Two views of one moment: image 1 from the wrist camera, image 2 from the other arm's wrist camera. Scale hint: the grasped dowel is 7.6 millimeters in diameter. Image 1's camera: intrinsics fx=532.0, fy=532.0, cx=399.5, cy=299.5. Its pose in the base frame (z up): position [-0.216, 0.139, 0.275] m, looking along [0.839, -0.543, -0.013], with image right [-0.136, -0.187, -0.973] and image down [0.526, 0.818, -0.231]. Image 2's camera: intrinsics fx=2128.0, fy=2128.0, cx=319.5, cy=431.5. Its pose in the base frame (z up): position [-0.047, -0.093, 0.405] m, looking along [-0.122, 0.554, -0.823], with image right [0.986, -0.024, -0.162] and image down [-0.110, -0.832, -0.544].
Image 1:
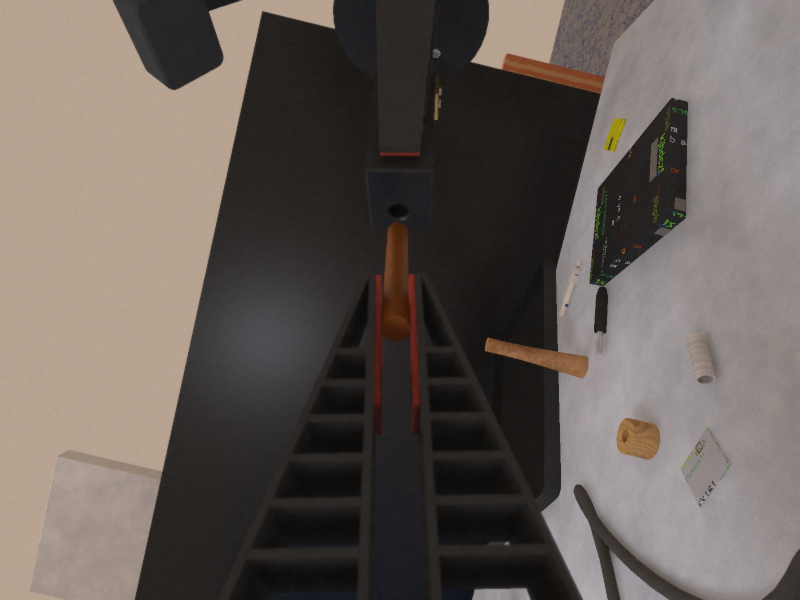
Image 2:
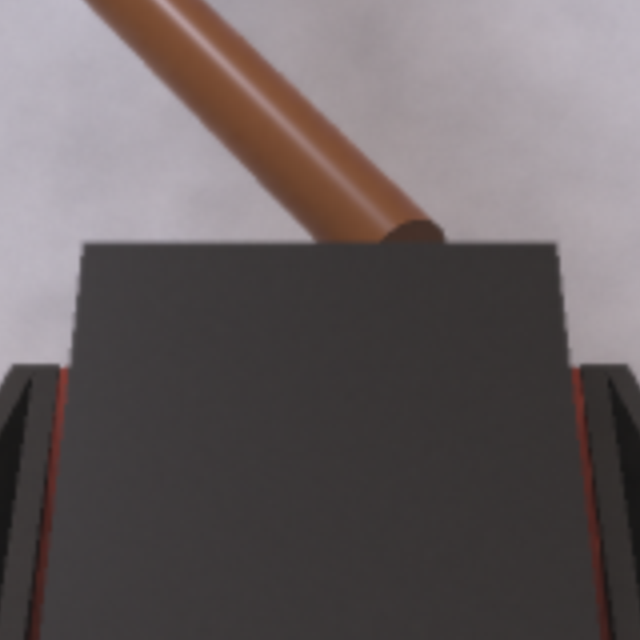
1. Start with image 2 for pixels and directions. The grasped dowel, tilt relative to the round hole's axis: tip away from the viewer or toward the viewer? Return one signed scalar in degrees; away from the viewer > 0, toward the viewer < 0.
-1
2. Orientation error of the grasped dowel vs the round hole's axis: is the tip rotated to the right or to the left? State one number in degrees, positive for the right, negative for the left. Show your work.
Tip at (404, 261)
30 mm back along its center line: (207, 64)
If it were straight, that would be at (394, 17)
The difference has a component of 187.9 px to the left
At about 11.84 px/mm, that's 187.9 / 11.84 = 15.9 mm
Its back end leans asin(15.9 / 30) = 32° that way, so its tip points to the right
Answer: 32
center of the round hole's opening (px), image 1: (398, 212)
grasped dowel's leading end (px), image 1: (397, 231)
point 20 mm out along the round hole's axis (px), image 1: (396, 253)
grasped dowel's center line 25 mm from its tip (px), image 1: (397, 255)
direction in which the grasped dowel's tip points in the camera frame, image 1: [0.00, -0.43, 0.90]
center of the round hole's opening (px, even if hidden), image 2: (407, 352)
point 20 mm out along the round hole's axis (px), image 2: (400, 169)
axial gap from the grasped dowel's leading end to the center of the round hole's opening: 9.6 mm
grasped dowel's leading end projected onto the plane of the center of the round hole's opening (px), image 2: (407, 353)
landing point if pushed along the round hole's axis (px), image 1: (398, 212)
